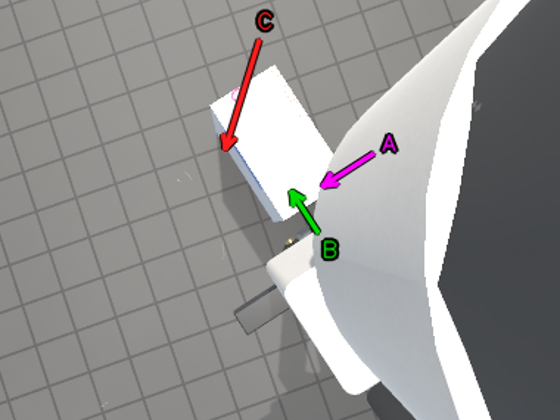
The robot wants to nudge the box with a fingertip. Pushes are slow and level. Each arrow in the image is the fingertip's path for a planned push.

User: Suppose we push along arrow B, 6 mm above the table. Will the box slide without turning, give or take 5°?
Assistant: Yes
